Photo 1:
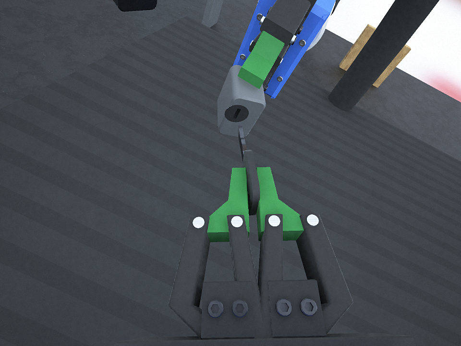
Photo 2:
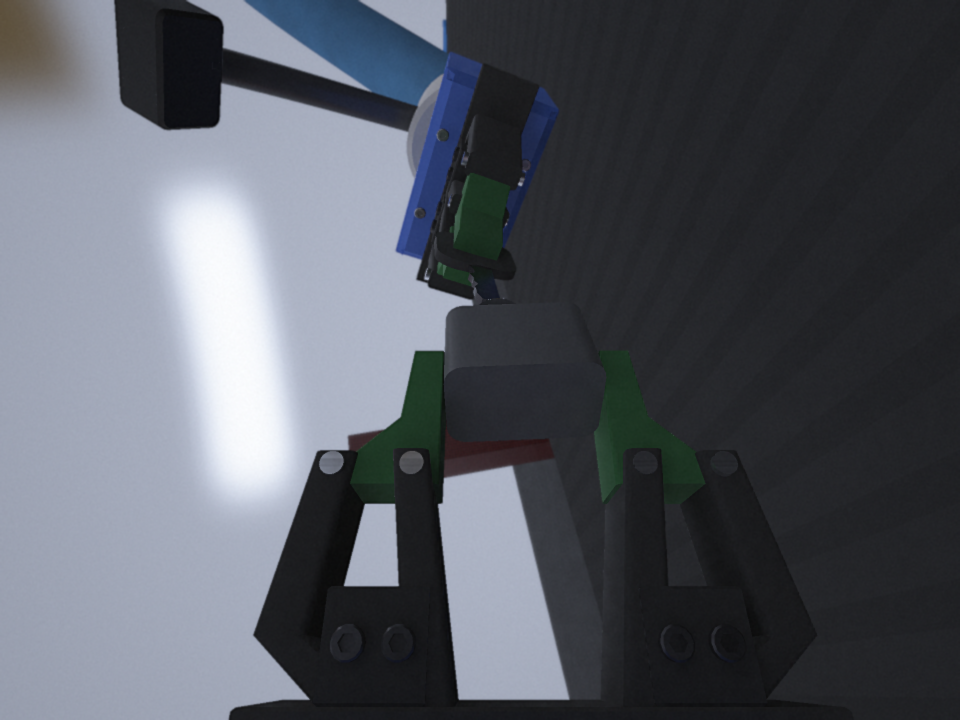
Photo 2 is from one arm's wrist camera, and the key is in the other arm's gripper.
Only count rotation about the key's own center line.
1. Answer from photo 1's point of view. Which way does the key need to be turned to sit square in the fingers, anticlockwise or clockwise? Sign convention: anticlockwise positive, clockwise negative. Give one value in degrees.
2
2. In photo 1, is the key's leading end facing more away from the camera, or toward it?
away
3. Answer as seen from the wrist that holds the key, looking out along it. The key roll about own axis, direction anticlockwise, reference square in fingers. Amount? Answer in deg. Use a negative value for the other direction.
-2
